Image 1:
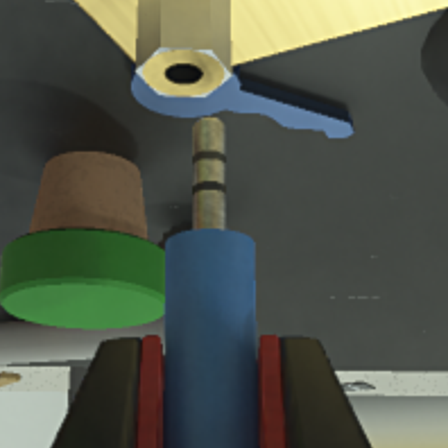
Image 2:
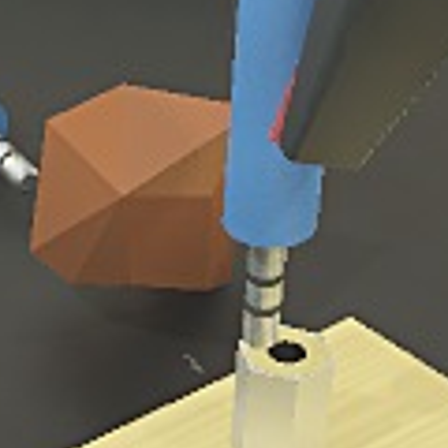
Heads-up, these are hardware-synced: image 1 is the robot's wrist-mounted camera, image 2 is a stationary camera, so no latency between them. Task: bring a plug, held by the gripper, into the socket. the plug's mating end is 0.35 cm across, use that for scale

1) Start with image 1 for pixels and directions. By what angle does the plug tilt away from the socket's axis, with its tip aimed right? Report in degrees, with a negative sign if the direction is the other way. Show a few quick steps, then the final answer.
Tip at (209, 122)
30 mm back along its center line: (210, 403)
If it were straight, that would be at (210, 402)
The difference has a component of 0.7 px right
At about 10.6 px/mm, that's 0.7 / 10.6 = 0.1 mm
Its back end leans asin(0.1 / 30) = 0° that way
Answer: 0

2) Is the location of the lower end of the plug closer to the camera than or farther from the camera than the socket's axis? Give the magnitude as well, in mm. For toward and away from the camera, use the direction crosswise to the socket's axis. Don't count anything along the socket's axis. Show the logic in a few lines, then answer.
Image 1: tip at (209, 122), socket at (183, 73)
Image 2: tip at (259, 342), socket at (286, 352)
Let g be the gap along the axis, d the offset away from image 1's camera, and s the offset to the right in image 1
s ≈ 2.7 mm
In image 1 it looks 5.1 mm out along the axis: 0.83 g + 0.55 d - 0.01 s = 5.1
In image 2 it looks -2.8 mm across the axis (right is positive): -0.94 d + 0.34 s = -2.8
Solving: g = 3.6 mm, d = 4.0 mm
Answer: 4.0 mm farther

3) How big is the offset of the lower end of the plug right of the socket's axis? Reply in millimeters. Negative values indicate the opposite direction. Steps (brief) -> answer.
Tip at (209, 122), socket at (183, 73)
Gap along the axis ≈ 3.5 mm
Pushed straight in, it lands at (208, 94)
Its miss has a component of 25.2 px right
Scale that way ≈ 9.36 px/mm
Offset = 25.2 / 9.36 = 2.7 mm
Answer: 2.7
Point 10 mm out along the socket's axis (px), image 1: (183, 159)
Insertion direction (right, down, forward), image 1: [-0.01, -0.94, 0.35]
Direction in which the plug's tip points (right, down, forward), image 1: [-0.01, -0.94, 0.34]
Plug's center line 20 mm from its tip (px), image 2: (274, 167)
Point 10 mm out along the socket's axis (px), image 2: (295, 268)
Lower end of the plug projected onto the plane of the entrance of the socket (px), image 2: (256, 371)
